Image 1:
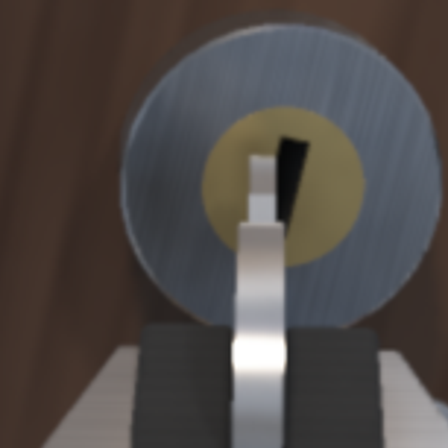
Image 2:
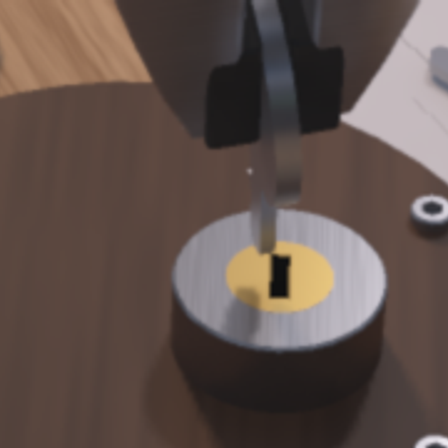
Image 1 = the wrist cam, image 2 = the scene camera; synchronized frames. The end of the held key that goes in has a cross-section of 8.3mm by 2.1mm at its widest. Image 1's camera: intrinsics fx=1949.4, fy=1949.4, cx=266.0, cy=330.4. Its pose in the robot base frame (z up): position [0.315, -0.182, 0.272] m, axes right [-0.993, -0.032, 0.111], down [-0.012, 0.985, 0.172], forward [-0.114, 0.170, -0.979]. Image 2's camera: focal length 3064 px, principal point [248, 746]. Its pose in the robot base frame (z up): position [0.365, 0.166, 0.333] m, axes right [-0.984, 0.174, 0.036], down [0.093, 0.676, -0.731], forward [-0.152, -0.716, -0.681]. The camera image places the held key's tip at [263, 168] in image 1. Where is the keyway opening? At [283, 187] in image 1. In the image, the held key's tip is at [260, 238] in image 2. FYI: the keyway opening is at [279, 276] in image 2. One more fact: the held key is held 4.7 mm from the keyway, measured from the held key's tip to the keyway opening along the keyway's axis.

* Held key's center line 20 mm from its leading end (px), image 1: [260, 300]
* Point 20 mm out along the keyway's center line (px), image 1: [307, 239]
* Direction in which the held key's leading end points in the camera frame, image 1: [0.01, -0.58, 0.82]
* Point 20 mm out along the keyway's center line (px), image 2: [286, 155]
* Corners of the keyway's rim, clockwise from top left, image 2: [270, 254], [290, 255], [289, 299], [268, 298]
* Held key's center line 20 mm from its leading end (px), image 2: [263, 156]
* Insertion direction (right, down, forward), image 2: [-0.03, 0.65, 0.76]
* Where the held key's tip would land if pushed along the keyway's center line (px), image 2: [259, 265]
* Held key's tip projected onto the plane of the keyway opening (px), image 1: [258, 158]

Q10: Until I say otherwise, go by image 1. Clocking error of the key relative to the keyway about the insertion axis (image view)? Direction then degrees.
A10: CCW 14 deg

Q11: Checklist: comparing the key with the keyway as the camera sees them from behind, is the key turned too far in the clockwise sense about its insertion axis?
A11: No

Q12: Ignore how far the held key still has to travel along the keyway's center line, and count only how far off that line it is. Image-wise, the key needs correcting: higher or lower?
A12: Lower

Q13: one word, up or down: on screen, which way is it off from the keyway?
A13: up

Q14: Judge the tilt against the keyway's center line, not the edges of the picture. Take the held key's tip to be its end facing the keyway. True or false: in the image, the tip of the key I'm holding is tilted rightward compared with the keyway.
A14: True

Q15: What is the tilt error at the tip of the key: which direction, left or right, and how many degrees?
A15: Right, 5°

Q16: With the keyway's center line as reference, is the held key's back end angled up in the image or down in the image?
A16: Down

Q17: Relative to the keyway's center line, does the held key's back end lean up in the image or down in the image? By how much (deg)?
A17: 19° down

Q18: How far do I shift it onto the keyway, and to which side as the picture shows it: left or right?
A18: 2.2 mm to the right

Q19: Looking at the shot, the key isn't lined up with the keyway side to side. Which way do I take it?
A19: Right

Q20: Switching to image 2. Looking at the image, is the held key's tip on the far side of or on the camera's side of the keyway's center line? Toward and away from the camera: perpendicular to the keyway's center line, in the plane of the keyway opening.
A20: Far side
